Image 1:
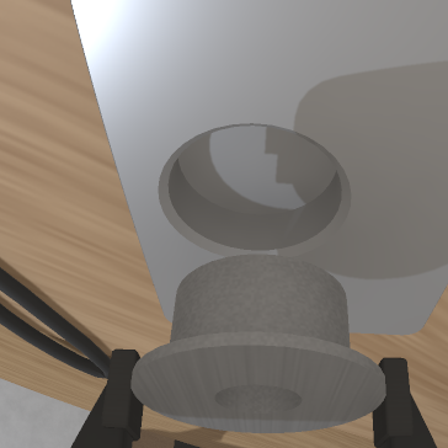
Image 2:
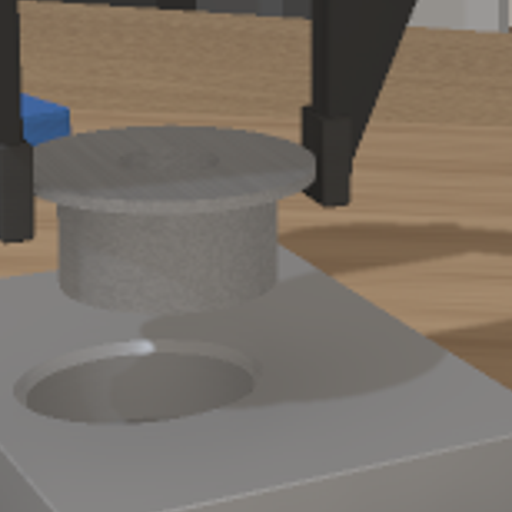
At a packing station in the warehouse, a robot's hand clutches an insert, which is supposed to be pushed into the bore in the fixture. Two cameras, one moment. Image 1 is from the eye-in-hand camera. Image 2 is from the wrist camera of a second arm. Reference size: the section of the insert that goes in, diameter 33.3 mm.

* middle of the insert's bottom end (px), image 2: [169, 278]
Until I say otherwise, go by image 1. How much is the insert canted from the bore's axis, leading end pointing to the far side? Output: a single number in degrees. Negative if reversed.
-2
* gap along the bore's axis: 19 mm
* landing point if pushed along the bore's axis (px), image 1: [265, 231]
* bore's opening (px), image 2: [141, 379]
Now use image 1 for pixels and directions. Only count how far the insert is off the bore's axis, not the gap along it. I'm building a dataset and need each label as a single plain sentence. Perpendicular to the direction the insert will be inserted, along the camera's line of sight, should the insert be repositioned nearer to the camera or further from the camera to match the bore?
It should be repositioned nearer to the camera.
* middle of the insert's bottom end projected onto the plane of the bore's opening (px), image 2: [174, 393]
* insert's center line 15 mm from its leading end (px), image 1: [258, 377]
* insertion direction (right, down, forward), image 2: [-0.03, 0.97, 0.23]
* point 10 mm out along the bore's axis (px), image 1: [251, 238]
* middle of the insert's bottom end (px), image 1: [261, 305]
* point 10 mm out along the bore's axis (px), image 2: [138, 321]
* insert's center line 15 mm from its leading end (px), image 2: [169, 188]
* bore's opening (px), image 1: [253, 201]
